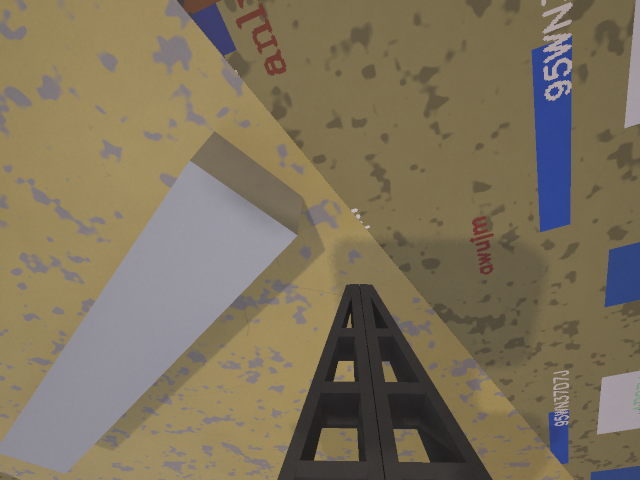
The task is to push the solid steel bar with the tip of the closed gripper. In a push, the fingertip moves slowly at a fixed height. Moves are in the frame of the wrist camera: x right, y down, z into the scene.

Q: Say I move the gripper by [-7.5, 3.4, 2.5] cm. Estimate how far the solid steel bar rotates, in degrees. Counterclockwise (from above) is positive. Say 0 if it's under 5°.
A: 0
